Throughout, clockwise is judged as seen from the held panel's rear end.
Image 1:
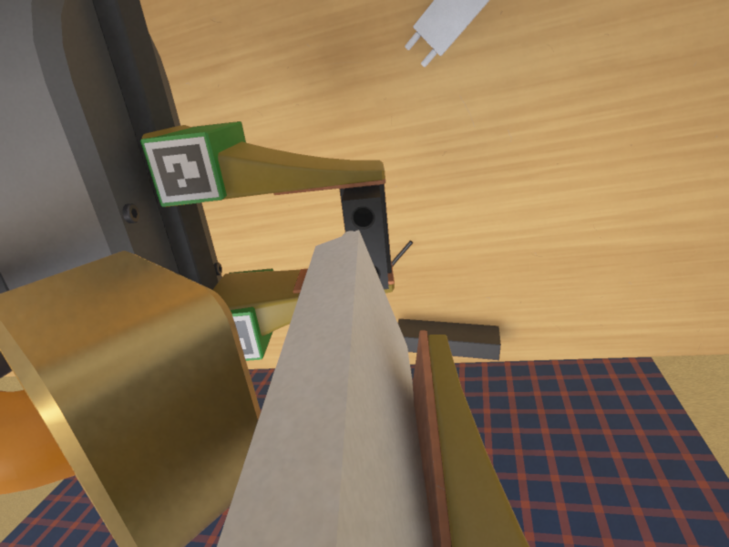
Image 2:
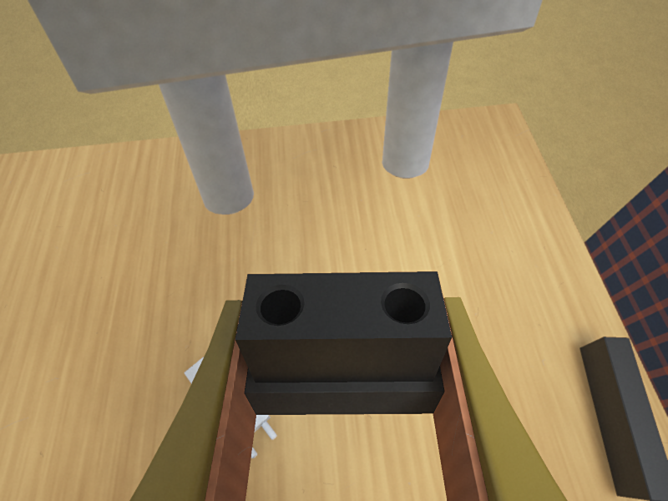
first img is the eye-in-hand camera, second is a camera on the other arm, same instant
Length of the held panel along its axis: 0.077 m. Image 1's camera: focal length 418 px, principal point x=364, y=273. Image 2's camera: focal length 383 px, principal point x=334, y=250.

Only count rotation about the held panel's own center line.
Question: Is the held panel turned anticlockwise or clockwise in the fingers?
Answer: Anticlockwise
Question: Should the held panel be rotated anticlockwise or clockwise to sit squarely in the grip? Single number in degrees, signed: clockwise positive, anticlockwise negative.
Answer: 20
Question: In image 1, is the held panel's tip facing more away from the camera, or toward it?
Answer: Away
